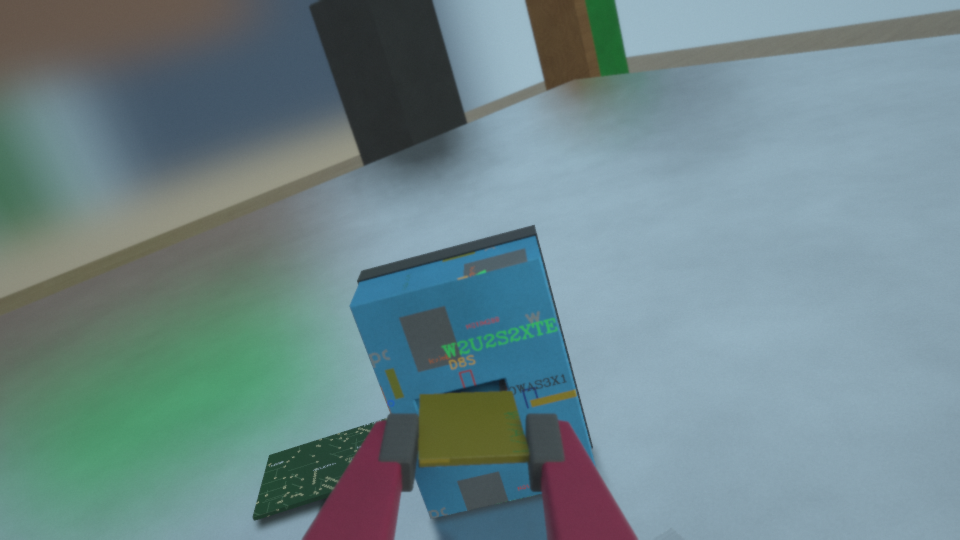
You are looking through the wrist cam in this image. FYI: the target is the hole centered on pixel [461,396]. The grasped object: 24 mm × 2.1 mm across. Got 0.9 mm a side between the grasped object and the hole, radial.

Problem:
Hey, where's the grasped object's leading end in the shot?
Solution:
[466, 395]
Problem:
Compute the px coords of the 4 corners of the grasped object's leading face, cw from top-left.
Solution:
[419, 393], [512, 390], [512, 397], [419, 401]
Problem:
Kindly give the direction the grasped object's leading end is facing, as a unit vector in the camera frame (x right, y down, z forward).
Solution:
[-0.08, -0.26, 0.96]
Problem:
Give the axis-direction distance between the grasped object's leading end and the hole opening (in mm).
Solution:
11.5
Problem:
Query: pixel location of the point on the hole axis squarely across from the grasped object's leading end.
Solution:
[460, 419]
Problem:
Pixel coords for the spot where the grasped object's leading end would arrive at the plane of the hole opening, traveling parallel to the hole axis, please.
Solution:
[466, 373]
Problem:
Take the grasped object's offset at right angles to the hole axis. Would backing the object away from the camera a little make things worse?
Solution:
No
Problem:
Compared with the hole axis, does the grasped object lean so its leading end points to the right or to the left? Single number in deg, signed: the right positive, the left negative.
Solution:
-4
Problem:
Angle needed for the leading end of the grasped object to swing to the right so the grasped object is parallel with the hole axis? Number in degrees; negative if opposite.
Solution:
4
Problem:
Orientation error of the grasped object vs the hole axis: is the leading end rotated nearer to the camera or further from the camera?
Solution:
Further
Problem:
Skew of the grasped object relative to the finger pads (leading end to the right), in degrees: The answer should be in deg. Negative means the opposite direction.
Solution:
-4
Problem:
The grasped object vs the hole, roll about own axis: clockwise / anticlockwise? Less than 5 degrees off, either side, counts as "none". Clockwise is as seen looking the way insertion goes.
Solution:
Clockwise
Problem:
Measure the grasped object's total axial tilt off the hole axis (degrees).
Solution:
7
